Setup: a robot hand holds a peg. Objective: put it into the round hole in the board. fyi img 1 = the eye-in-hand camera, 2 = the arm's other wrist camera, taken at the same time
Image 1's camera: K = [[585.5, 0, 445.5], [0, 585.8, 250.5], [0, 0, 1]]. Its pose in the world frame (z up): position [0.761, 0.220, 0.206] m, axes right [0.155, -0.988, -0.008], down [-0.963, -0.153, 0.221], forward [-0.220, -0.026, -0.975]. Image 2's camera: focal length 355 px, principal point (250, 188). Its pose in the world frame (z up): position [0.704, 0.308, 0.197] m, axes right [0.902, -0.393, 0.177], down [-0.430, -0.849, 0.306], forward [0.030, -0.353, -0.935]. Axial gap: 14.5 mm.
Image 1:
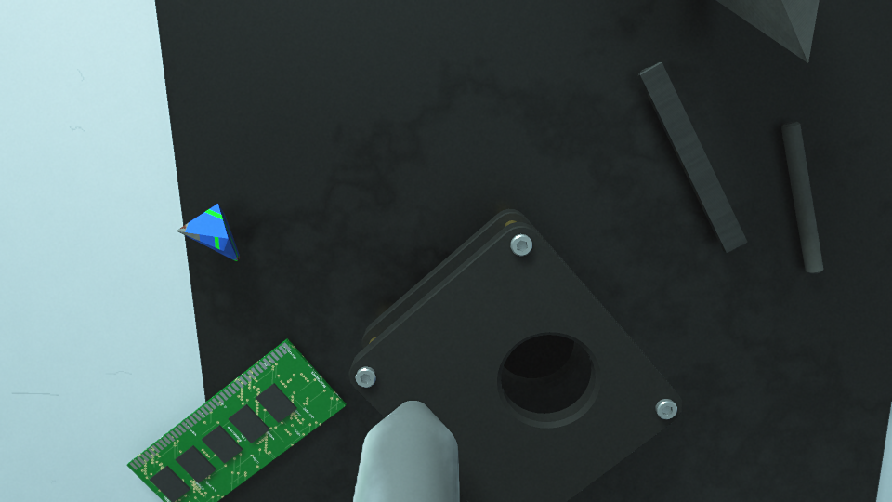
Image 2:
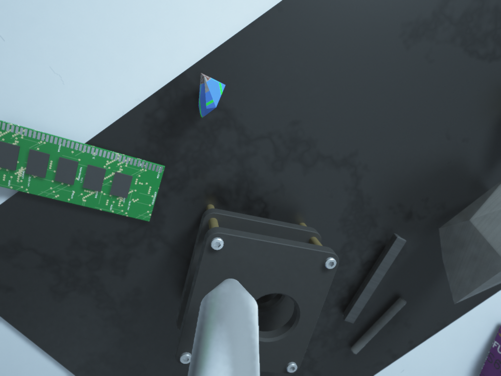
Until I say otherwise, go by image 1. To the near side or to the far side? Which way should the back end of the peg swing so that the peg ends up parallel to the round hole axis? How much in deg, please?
12.3° to the near side

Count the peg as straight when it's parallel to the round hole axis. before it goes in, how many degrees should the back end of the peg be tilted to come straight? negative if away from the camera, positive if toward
+12.3°

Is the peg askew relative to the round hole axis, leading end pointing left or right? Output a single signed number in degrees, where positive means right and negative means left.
1.0
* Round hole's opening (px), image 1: (548, 381)
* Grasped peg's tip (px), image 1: (413, 413)
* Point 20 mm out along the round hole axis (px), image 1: (561, 414)
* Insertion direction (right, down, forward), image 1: [0.01, -0.22, 0.98]
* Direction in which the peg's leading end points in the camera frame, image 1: [0.00, -0.42, 0.91]
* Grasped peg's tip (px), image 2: (230, 286)
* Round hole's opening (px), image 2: (272, 318)
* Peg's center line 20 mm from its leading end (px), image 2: (228, 320)
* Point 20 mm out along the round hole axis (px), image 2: (282, 345)
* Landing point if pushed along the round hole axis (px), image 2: (227, 269)
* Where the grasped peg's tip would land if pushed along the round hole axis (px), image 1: (416, 389)

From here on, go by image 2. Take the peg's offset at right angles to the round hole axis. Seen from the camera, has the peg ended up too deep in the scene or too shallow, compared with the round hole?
Too shallow

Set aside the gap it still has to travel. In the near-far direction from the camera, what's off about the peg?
It's too near the camera.
